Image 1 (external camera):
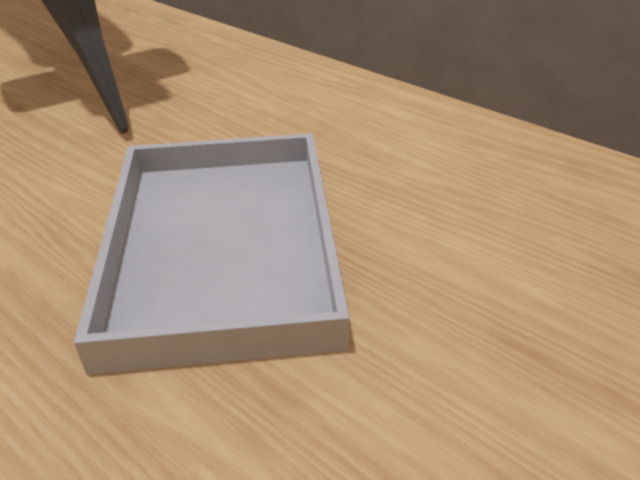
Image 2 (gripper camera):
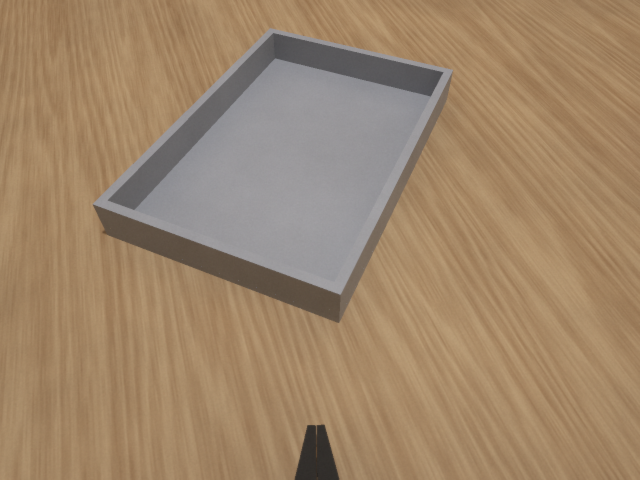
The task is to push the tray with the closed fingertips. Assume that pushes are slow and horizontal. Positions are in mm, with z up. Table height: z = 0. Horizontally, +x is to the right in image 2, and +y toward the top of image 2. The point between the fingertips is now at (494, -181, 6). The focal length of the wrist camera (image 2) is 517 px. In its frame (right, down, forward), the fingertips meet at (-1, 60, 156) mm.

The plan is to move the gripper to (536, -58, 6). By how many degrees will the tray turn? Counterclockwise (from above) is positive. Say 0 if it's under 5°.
0

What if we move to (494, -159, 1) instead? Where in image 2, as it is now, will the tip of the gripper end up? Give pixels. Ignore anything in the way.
(316, 376)

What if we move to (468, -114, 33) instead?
(240, 213)

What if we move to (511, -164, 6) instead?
(369, 383)

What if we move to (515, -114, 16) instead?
(373, 244)

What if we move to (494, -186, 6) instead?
(316, 454)
